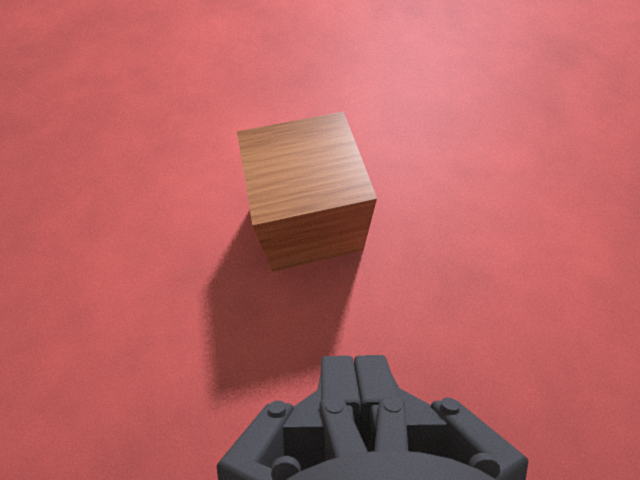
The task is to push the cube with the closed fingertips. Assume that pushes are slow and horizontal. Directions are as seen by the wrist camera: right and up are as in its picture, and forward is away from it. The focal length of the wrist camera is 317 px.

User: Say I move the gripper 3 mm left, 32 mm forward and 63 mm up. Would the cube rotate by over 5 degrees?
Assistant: Yes.

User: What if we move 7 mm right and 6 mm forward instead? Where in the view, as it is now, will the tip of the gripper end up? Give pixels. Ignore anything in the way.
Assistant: [370, 375]

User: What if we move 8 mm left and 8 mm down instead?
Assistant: [329, 405]

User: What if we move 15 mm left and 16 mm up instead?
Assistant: [310, 336]
